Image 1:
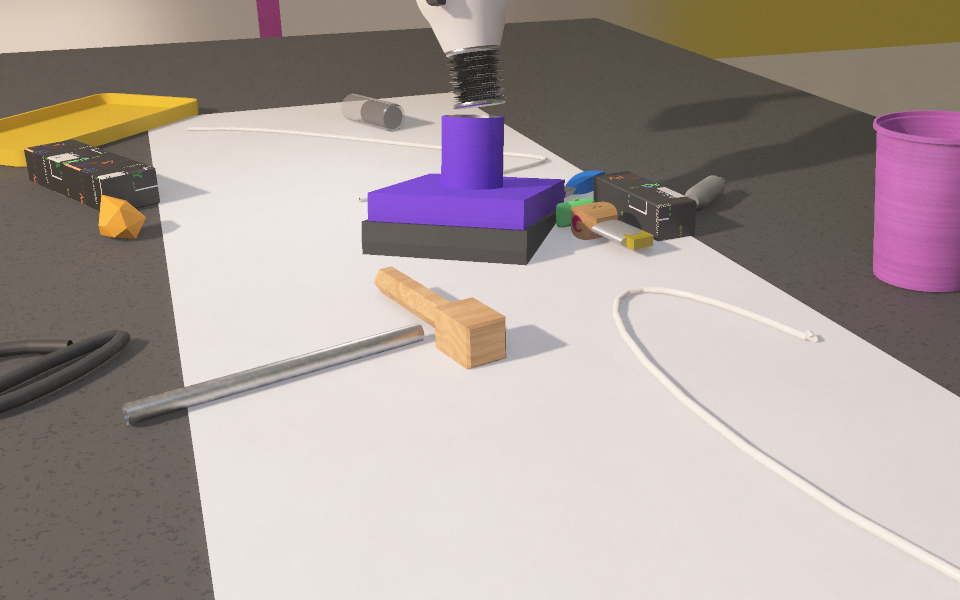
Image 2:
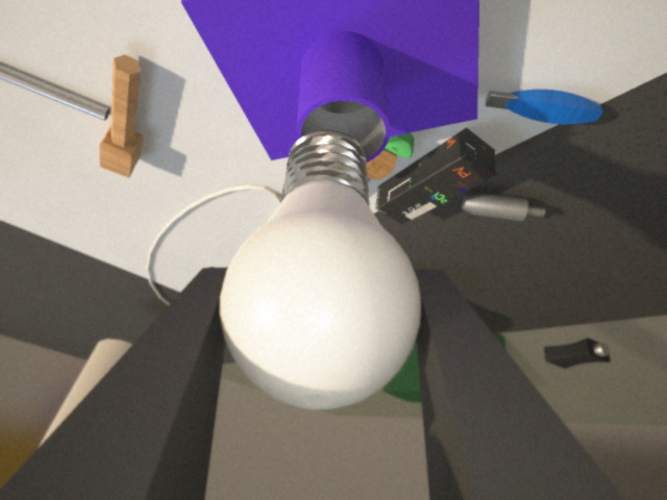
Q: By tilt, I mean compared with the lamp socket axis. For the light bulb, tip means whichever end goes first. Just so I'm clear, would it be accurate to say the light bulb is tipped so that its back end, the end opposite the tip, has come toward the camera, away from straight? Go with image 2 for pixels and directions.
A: Yes
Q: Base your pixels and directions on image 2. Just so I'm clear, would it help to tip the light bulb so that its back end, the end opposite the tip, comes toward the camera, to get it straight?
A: No
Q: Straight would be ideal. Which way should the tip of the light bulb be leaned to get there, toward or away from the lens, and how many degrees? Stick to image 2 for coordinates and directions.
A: Toward the lens, 9°
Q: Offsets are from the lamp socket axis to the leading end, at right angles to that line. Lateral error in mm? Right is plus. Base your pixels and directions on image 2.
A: -5 mm
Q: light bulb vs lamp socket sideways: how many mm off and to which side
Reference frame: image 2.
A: 5 mm, left
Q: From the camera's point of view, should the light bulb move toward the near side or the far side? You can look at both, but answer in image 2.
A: Toward the near side.
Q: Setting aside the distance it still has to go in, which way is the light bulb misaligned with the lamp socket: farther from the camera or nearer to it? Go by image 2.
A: Farther
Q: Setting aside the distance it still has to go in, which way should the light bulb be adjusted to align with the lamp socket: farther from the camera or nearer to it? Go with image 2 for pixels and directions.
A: Nearer
